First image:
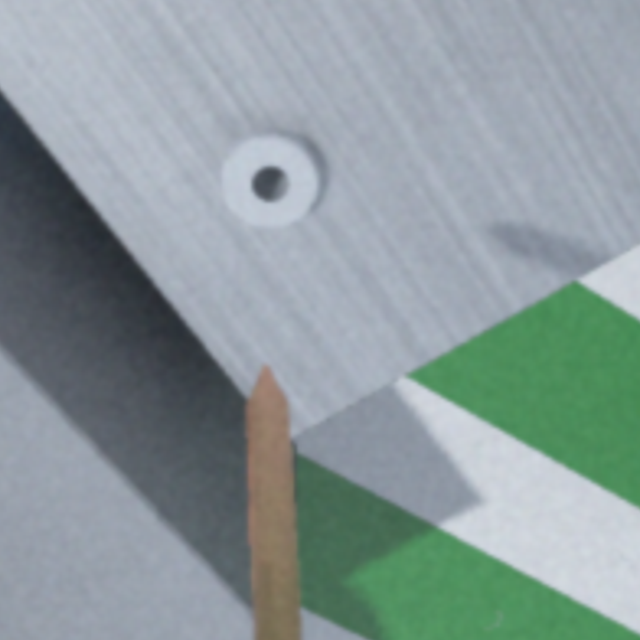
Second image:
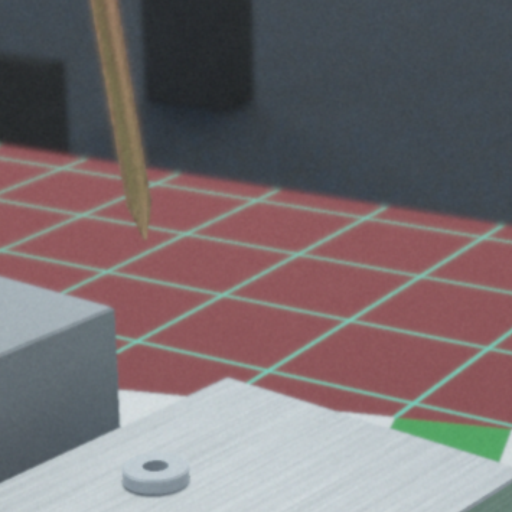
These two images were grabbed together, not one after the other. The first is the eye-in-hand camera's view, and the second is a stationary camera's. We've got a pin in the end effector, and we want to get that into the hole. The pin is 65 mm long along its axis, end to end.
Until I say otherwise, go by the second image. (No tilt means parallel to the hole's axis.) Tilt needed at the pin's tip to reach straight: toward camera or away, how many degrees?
Toward, 3.5°
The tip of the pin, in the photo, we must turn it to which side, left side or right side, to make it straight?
left
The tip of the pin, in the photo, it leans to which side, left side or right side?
right
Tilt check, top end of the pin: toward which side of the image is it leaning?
Left
